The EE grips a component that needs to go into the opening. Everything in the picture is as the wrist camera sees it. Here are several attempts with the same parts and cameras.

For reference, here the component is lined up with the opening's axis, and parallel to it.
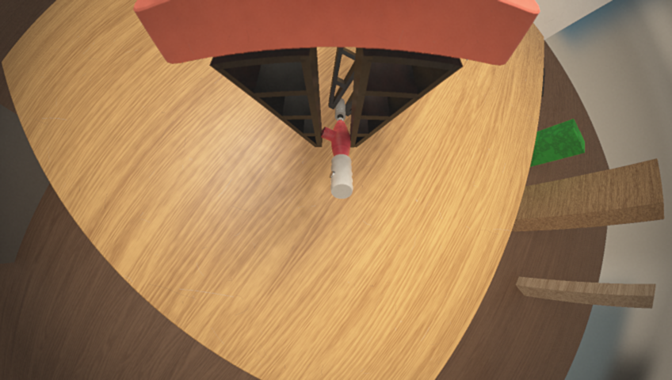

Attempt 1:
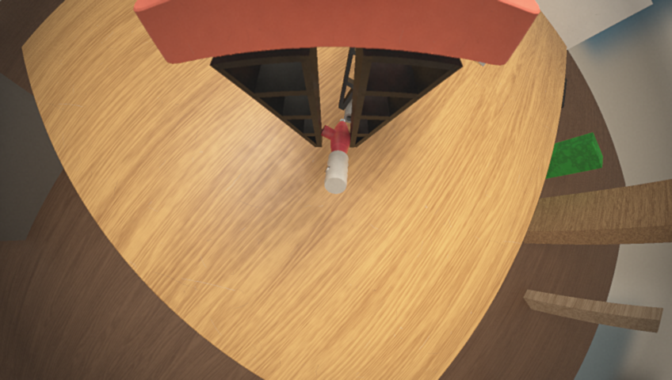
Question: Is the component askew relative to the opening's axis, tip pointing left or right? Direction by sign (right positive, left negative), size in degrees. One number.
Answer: -1
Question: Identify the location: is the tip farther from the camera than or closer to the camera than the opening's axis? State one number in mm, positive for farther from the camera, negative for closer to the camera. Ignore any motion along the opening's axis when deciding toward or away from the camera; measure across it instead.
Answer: 2.3

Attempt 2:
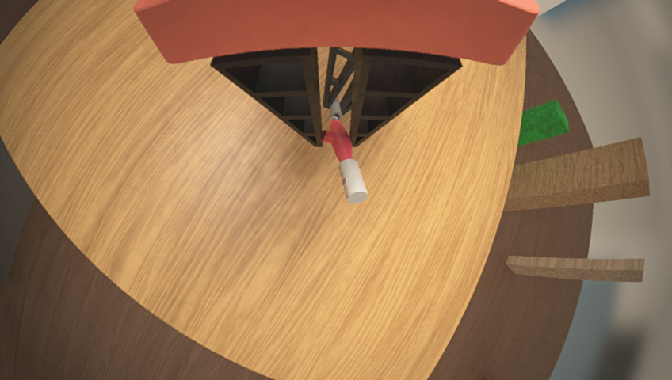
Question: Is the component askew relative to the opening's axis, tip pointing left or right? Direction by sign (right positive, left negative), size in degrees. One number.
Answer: -5
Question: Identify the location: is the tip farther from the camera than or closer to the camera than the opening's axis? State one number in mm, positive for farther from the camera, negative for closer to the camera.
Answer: -2.2

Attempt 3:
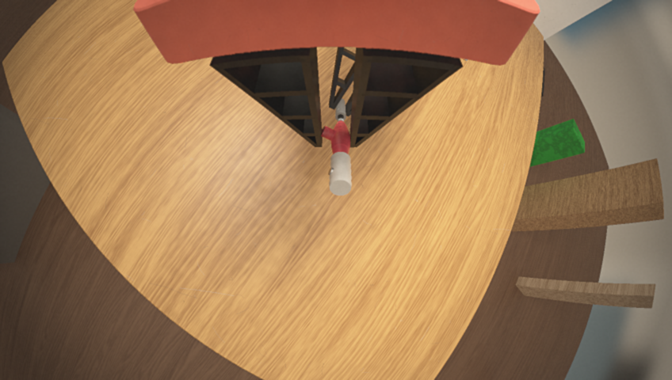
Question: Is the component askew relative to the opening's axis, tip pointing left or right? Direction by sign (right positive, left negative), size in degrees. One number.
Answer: 1
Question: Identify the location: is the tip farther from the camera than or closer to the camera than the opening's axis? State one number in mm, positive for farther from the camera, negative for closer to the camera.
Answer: 0.0

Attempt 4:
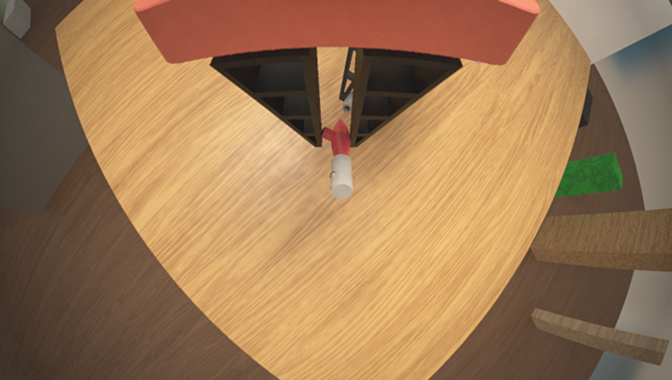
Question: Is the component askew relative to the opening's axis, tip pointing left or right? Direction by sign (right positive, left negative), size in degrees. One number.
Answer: -11
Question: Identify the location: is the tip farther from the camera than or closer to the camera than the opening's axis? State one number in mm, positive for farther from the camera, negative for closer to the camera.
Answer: 0.8
